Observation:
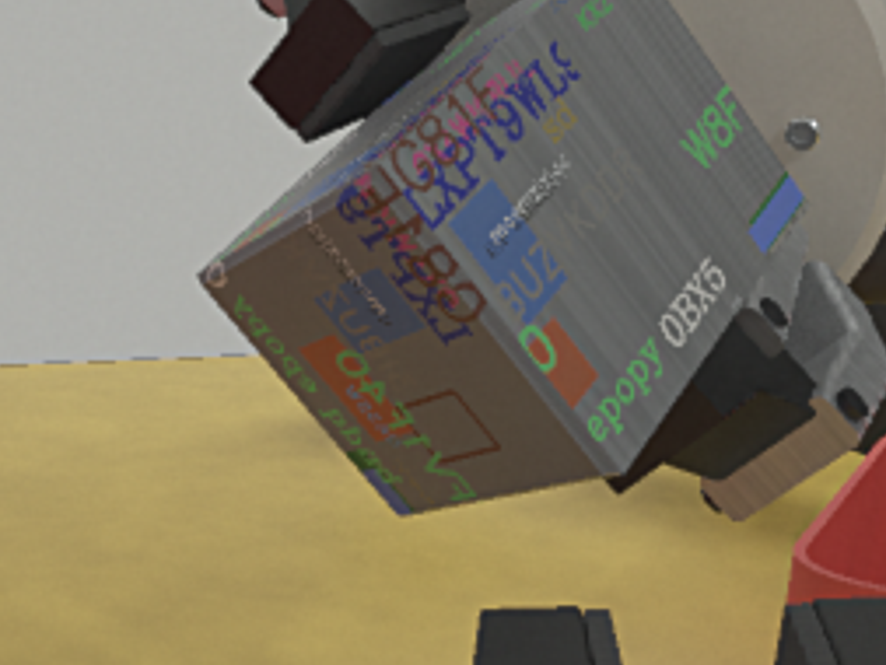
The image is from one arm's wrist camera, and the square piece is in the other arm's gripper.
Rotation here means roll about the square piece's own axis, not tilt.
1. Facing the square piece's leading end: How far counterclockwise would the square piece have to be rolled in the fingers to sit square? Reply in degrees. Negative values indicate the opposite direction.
15
